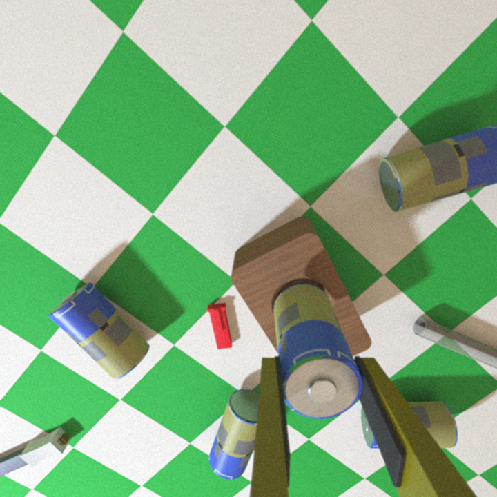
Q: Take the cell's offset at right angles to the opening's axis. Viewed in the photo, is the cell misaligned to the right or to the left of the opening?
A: Left

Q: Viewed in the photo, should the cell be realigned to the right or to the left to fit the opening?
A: Right

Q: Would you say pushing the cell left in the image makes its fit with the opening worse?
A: Yes

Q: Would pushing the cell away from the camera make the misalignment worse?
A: No

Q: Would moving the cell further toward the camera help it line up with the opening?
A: No

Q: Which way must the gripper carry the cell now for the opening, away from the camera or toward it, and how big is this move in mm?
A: Away from the camera, 4.1 mm.
